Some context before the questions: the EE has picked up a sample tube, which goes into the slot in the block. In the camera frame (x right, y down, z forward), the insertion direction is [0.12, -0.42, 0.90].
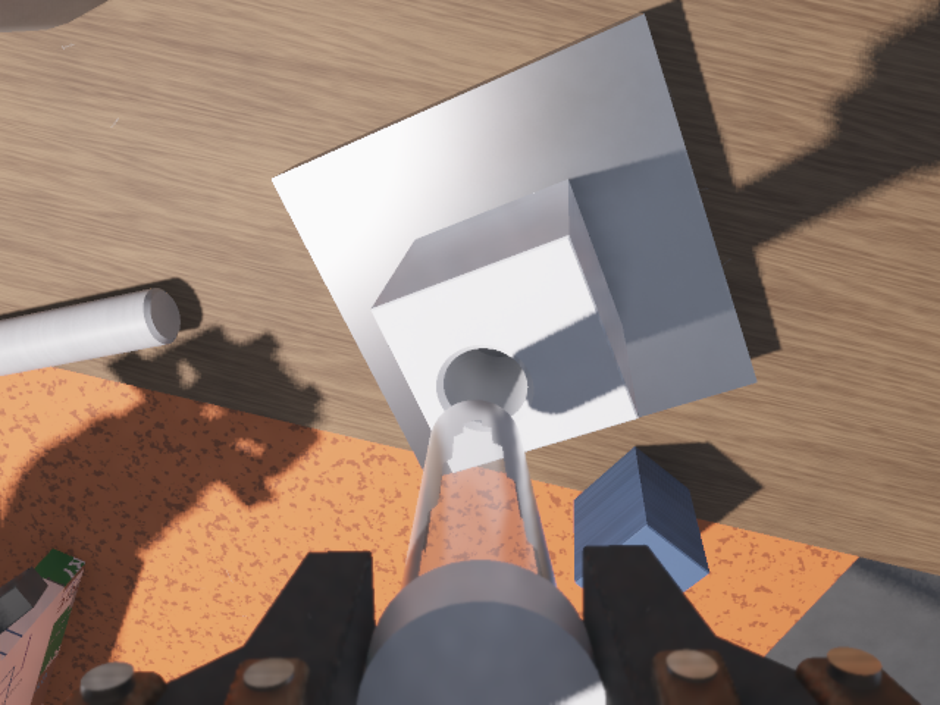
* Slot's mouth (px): (484, 389)
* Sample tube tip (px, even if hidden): (475, 443)
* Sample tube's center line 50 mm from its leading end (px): (476, 513)
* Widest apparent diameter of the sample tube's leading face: 82 px
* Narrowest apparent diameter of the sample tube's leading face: 79 px
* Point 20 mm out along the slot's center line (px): (477, 422)
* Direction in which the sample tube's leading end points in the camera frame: [0.00, -0.16, 0.99]
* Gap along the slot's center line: 30.4 mm
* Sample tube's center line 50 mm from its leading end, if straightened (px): (449, 571)
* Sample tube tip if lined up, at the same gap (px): (473, 442)
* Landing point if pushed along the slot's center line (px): (486, 390)

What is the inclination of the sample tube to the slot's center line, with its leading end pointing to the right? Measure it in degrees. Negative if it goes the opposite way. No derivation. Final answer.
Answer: -4

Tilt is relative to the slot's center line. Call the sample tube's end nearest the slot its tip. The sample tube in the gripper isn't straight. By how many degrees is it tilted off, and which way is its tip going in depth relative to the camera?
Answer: 17°, tip away from the camera

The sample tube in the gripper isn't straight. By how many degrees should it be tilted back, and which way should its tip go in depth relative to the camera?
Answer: 17°, tip toward the camera
